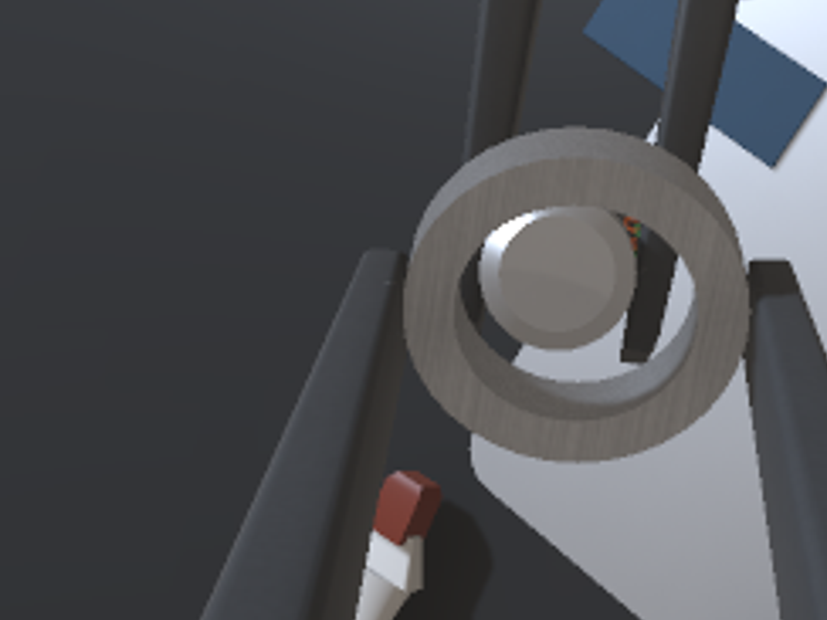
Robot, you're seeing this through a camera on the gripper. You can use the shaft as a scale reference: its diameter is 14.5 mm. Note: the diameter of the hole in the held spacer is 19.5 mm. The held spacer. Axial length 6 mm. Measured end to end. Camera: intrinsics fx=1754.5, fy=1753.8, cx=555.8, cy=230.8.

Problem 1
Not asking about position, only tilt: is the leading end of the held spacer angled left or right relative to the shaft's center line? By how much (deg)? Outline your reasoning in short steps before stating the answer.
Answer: Leading end at (576, 280)
10 mm back along its center line: (575, 340)
If it were straight, that would be at (573, 286)
The difference has a component of 1.5 px right
At about 12.97 px/mm, that's 1.5 / 12.97 = 0.1 mm
Its back end leans asin(0.1 / 10) = 1° that way, so its leading end points left
Answer: 1 degree left
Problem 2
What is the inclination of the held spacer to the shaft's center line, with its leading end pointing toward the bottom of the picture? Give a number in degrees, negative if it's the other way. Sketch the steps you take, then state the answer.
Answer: Leading end at (576, 280)
10 mm back along its center line: (575, 340)
If it were straight, that would be at (573, 286)
The difference has a component of 54.1 px toward the bottom of the picture
At about 12.95 px/mm, that's 54.1 / 12.95 = 4.2 mm
Its back end leans asin(4.2 / 10) = 25° that way, so its leading end points toward the top of the picture
Answer: -25
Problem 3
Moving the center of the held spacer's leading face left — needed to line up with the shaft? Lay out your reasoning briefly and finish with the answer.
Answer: Leading end at (576, 280), shaft at (557, 273)
Gap along the axis ≈ 15.7 mm
Pushed straight on, it lands at (580, 272)
Its miss has a component of 23.9 px right
Scale that way ≈ 10.93 px/mm
Offset = 23.9 / 10.93 = 2.2 mm
Answer: Yes
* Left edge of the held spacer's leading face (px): (410, 281)
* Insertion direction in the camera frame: [0.04, -0.02, 1.00]
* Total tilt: 25 degrees
